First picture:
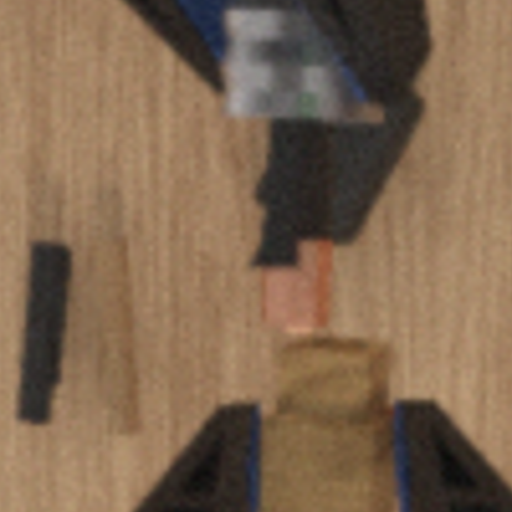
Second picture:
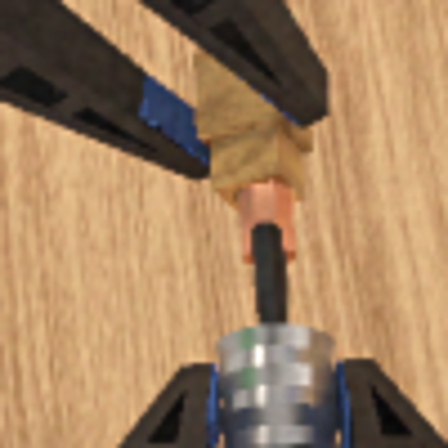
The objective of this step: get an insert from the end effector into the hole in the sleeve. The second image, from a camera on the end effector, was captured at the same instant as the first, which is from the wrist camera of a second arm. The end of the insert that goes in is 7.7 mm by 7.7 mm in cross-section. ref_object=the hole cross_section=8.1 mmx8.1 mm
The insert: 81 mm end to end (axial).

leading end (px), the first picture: (294, 324)
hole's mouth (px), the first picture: (337, 344)
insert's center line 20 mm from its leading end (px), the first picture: (301, 153)
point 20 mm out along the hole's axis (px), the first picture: (346, 180)
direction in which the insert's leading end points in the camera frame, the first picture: [-0.05, 0.97, 0.22]
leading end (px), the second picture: (265, 193)
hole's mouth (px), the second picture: (259, 195)
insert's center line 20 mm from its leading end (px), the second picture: (273, 321)
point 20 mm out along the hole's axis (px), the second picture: (266, 317)
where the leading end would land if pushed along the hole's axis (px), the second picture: (264, 174)
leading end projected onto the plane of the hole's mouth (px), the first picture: (293, 349)
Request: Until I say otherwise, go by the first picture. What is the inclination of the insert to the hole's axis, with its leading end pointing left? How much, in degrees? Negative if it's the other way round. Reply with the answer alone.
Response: 0
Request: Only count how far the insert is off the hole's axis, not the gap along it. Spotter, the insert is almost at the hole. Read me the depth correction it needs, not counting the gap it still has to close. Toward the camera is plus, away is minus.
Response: -5.2 mm
